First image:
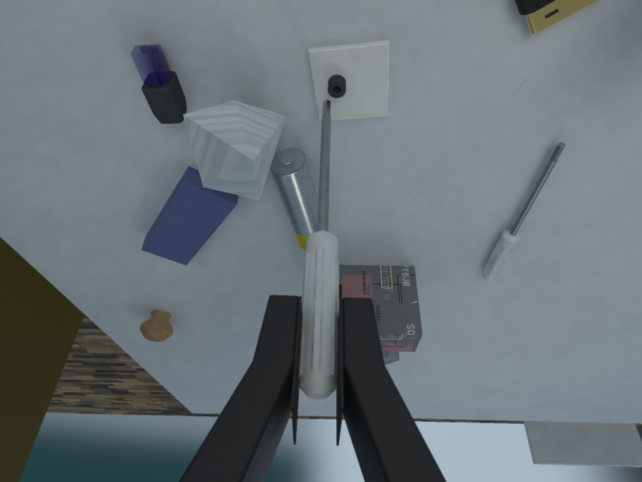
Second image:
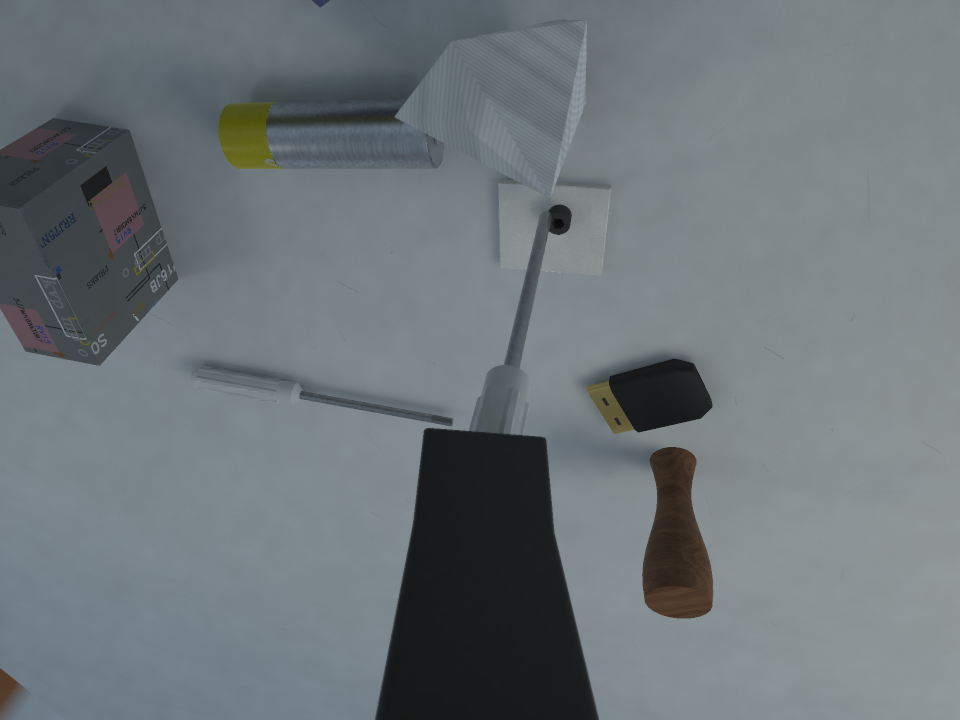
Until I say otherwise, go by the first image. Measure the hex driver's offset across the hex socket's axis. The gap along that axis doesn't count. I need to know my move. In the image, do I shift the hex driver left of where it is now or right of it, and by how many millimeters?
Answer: Right of it, 4.4 mm

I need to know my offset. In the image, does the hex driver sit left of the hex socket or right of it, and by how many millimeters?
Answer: Left of it, 4.4 mm

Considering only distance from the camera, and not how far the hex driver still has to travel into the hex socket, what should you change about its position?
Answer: Move it closer to the camera

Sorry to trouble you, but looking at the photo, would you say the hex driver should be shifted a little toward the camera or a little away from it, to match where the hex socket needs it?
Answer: toward
